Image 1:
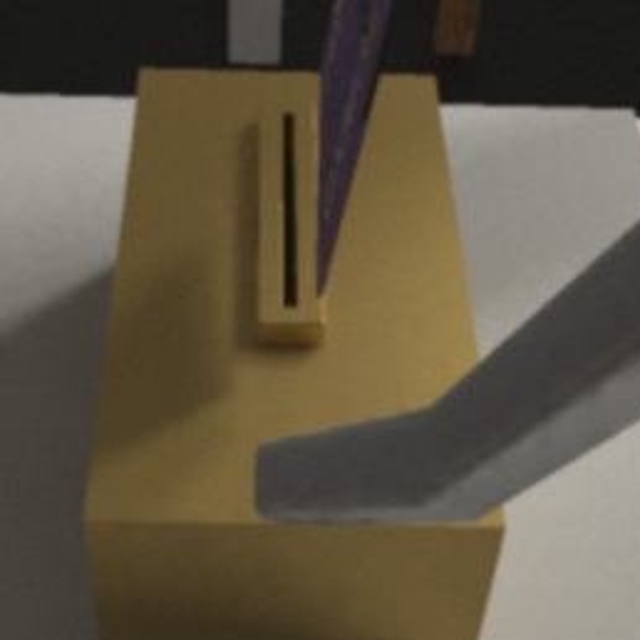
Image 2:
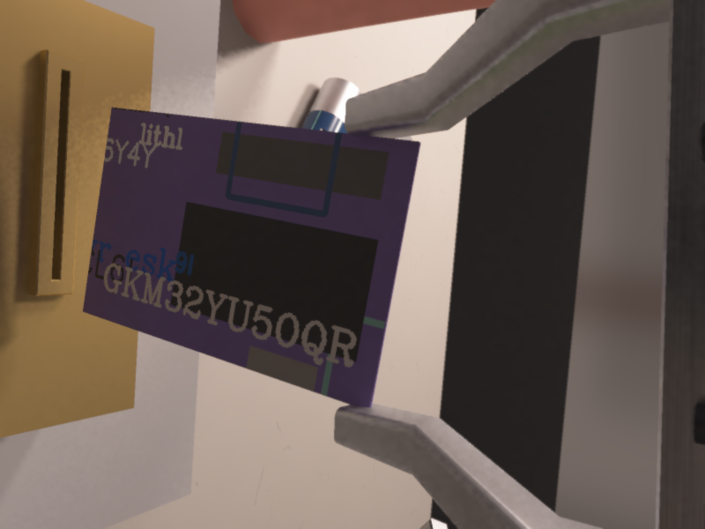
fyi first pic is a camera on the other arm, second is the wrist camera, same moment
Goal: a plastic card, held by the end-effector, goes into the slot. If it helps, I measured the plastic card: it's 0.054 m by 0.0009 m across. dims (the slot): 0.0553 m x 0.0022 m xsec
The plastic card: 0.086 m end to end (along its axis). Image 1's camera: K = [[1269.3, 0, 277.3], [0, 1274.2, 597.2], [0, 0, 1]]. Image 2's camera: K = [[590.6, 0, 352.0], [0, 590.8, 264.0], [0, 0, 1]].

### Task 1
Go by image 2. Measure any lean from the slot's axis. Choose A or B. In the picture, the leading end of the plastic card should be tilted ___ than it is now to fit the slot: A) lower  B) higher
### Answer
A
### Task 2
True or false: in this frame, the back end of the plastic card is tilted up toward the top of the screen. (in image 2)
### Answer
False
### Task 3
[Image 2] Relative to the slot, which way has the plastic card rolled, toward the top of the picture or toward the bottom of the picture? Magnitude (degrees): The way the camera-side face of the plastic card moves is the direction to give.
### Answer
1.3° up
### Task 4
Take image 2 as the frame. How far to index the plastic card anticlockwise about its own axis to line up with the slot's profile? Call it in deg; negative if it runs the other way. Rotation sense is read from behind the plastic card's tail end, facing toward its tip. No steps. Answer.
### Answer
1.3
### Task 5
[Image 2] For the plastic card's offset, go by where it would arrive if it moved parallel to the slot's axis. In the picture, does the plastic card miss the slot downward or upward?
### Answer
It misses downward in the picture.
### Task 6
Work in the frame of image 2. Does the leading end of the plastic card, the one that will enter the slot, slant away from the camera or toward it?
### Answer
toward
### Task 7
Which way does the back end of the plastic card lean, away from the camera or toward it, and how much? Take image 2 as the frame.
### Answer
Away from the camera, 7.4 degrees.
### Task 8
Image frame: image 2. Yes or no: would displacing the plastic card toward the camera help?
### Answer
Yes
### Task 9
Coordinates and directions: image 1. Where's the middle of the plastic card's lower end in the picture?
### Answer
[320, 174]
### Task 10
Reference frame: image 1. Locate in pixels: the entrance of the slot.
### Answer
[288, 201]
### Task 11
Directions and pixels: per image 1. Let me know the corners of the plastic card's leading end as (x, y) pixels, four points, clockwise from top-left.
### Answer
[319, 73], [324, 74], [321, 292], [315, 291]
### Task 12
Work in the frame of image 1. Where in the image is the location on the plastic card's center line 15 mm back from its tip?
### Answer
[340, 91]
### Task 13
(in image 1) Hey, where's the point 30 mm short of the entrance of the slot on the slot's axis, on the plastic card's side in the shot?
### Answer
[295, 24]
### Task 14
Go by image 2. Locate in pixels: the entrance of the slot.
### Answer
[61, 176]
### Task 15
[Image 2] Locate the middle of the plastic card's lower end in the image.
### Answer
[97, 210]
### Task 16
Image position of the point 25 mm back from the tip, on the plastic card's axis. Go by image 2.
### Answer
[167, 227]
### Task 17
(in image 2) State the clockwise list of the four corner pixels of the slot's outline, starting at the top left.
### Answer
[62, 70], [70, 72], [60, 279], [52, 279]
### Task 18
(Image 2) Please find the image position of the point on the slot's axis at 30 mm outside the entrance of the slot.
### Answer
[128, 176]
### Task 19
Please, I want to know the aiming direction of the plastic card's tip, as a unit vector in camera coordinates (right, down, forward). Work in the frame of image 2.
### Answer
[-0.87, -0.20, 0.45]
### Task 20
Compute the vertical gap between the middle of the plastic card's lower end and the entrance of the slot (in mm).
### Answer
10.5
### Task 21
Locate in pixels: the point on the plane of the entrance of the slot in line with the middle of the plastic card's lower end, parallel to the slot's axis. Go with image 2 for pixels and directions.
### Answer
[75, 209]
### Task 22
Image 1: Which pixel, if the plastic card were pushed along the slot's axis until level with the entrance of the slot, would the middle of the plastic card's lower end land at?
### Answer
[317, 232]
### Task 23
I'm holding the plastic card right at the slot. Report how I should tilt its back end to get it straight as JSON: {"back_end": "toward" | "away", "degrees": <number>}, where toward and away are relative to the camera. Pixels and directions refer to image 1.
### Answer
{"back_end": "away", "degrees": 6.1}
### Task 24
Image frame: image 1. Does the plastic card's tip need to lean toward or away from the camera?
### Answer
It needs to lean toward the camera.
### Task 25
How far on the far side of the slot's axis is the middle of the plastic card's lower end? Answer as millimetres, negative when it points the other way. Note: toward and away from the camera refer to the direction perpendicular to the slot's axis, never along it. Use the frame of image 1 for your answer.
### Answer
-8.3
